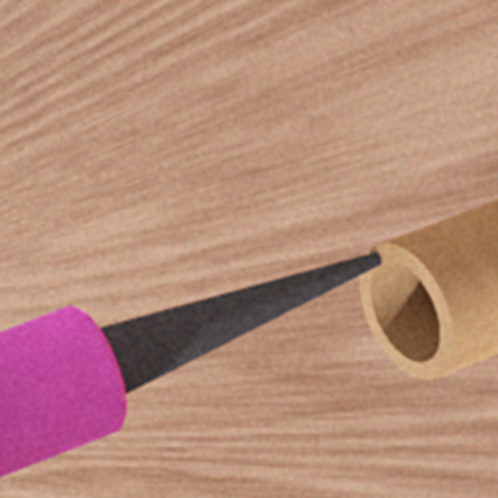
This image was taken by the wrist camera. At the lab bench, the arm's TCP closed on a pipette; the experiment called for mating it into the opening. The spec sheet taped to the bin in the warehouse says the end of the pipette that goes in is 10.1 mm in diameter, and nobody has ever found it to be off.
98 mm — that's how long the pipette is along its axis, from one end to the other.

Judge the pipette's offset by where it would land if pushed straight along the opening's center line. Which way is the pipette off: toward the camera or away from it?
Away from the camera, 0.7 mm.
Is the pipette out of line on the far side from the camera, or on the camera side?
On the far side from the camera, 0.7 mm.
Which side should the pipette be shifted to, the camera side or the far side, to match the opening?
The camera side, 0.7 mm.
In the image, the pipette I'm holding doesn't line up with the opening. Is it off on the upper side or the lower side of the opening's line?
upper
